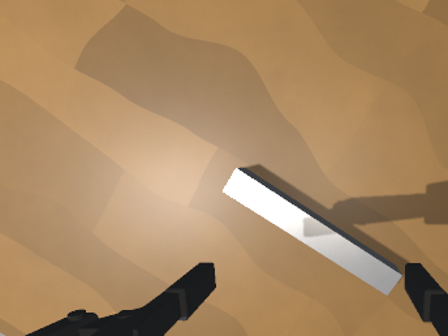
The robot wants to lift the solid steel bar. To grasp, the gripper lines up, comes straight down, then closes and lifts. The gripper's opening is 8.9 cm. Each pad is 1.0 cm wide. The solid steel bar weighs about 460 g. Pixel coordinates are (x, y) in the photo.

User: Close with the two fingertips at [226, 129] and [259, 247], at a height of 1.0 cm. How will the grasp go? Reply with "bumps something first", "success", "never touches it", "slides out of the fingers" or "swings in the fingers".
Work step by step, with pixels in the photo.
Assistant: Way in: clear.
The fingers overlap it by 1.2 cm from their tips.
Width at the pads: 2.9 cm
Once gripped, the pads press on it about 15° from head-on.
Weight: about 460 g
Center of mass: [315, 230], 6.2 cm horizontally from the middle of where it's gripped
That's more twist than the pads can resist.
Answer: swings in the fingers
